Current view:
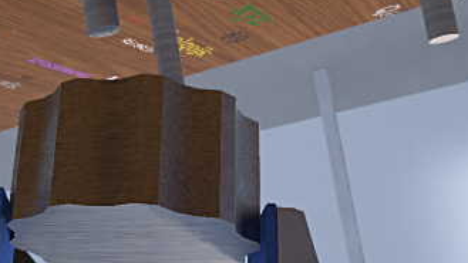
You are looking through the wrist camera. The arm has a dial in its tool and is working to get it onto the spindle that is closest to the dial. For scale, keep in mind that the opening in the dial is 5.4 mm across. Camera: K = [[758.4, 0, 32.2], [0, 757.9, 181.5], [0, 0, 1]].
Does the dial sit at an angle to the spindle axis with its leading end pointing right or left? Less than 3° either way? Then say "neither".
Right
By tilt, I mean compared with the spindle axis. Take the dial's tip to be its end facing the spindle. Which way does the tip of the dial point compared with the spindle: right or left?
Right
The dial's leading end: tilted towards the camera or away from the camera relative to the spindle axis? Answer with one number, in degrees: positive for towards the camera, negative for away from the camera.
-14
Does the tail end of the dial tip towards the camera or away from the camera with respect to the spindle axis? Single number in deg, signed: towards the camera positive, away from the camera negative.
14
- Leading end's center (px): x=135, y=132
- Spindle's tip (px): x=103, y=31
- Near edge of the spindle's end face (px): x=102, y=25
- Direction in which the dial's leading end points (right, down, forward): [0.10, -0.93, 0.36]
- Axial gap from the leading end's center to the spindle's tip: 16.0 mm
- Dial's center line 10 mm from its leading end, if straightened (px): x=146, y=200
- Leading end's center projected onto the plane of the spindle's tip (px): x=119, y=28
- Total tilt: 18°
